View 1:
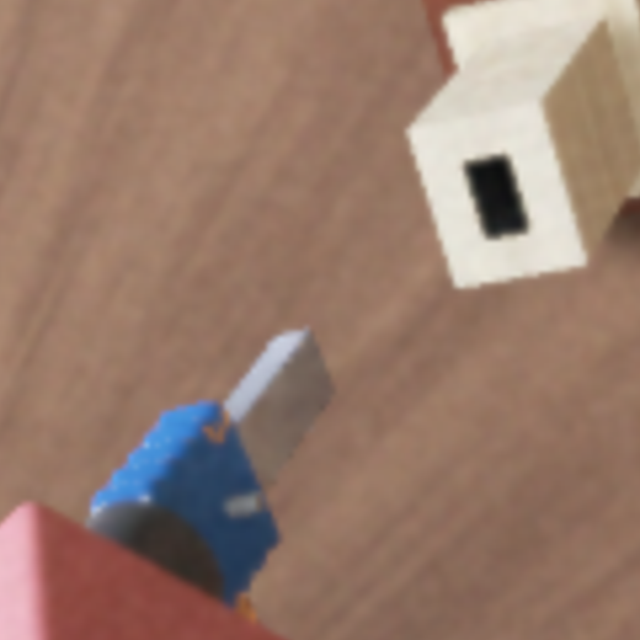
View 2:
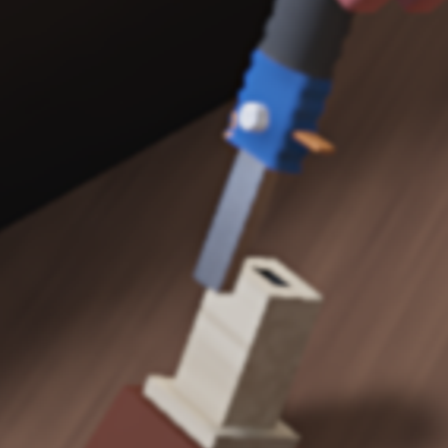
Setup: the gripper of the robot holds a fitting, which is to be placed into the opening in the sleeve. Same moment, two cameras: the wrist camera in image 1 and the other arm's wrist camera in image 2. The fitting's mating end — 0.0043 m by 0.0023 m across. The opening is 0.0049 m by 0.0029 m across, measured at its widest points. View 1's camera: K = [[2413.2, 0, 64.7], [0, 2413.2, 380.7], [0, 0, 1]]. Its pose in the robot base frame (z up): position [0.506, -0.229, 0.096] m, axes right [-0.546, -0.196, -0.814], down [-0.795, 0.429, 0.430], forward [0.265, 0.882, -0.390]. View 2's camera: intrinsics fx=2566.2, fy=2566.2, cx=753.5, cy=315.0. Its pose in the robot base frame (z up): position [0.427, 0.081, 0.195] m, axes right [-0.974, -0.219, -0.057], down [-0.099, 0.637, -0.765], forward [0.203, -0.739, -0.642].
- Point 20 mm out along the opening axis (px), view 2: (332, 112)
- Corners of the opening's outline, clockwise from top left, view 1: (459, 161), (509, 151), (533, 232), (484, 242)
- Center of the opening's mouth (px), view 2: (272, 277)
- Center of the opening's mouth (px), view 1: (496, 197)
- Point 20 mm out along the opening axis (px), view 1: (392, 343)

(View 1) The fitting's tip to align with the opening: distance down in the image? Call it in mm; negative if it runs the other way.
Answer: -11.7
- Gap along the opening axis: 1.5 mm
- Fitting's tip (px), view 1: (307, 363)
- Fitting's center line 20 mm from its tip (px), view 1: (188, 523)
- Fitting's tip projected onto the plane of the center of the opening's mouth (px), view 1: (315, 353)

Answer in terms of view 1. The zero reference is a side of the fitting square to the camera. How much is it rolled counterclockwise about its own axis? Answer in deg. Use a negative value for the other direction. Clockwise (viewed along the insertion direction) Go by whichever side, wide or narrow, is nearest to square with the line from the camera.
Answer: -35.8
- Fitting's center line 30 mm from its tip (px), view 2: (311, 23)
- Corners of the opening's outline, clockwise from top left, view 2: (249, 266), (270, 268), (294, 287), (274, 286)
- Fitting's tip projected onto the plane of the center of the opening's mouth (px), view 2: (208, 299)
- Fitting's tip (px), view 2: (213, 286)
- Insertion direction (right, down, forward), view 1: [0.40, -0.42, 0.82]
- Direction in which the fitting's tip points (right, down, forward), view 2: [-0.39, 0.89, 0.25]
